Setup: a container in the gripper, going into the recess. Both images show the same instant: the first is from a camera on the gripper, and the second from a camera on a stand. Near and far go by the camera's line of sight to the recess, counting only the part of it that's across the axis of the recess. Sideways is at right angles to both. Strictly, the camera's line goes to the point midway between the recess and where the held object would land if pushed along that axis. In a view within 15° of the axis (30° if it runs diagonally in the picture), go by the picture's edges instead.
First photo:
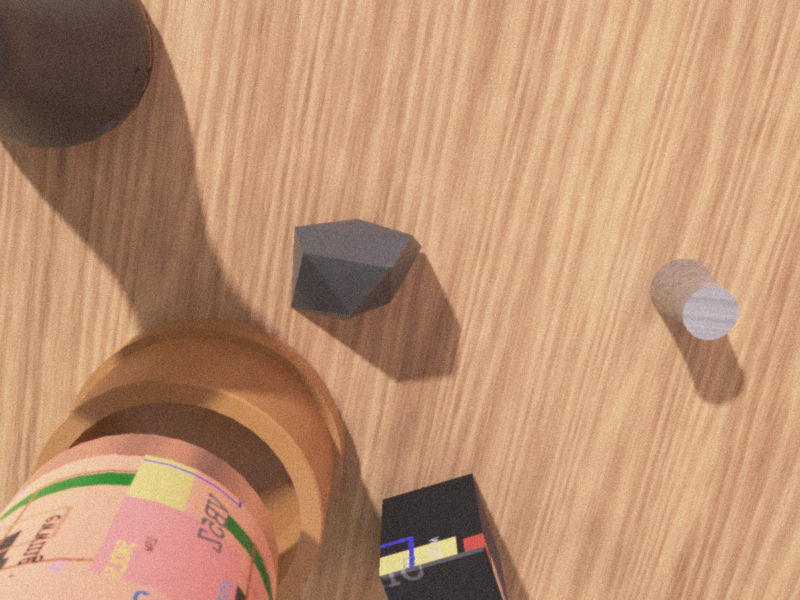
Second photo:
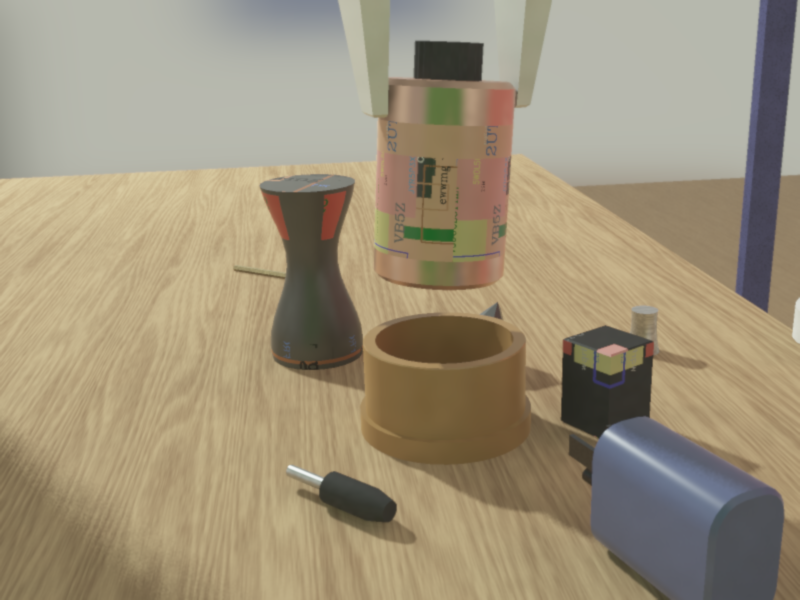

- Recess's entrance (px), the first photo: (175, 519)
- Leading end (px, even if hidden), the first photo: (143, 555)
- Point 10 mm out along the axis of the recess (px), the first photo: (161, 547)
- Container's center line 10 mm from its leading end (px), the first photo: (130, 588)
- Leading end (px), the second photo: (438, 275)
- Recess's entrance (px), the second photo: (444, 338)
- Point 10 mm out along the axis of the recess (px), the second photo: (443, 310)
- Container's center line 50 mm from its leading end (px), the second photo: (445, 130)
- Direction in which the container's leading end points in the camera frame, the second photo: [-0.04, 0.97, 0.25]
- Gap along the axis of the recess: 21.1 mm
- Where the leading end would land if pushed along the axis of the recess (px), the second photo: (439, 333)
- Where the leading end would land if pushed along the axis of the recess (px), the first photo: (174, 494)

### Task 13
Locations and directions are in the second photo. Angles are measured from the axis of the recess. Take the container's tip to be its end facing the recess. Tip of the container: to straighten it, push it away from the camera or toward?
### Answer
Away

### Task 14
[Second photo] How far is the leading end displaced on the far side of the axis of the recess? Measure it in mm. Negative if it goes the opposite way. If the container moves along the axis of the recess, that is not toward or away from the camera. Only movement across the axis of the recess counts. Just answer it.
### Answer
5.1

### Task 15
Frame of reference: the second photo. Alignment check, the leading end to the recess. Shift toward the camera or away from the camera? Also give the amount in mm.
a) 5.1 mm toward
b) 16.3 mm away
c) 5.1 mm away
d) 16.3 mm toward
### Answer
a

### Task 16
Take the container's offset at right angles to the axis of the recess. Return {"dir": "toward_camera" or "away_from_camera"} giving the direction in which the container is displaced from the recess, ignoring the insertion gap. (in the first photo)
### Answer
{"dir": "toward_camera"}

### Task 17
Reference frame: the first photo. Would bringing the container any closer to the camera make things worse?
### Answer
Yes
